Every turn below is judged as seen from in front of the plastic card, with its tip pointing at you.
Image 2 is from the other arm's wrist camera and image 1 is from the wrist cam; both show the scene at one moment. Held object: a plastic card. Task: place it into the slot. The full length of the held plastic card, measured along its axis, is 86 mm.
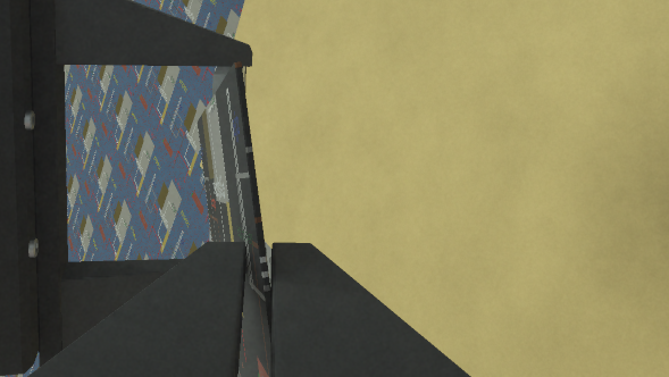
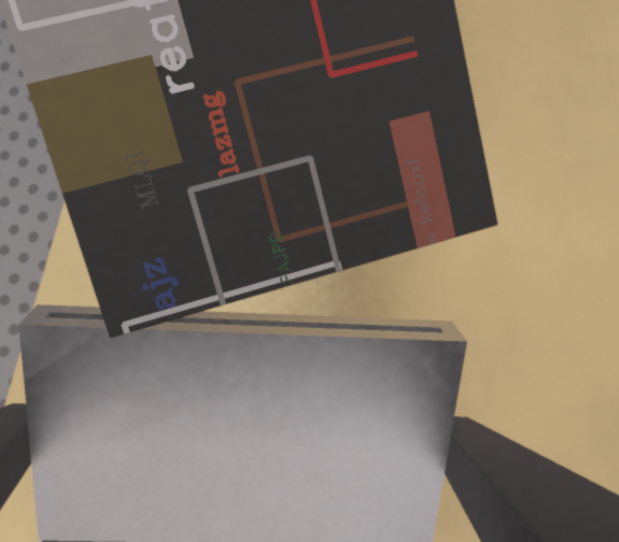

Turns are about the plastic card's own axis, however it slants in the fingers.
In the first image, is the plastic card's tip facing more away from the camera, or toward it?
Away
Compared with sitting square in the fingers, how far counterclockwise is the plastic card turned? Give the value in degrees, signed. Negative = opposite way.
-10
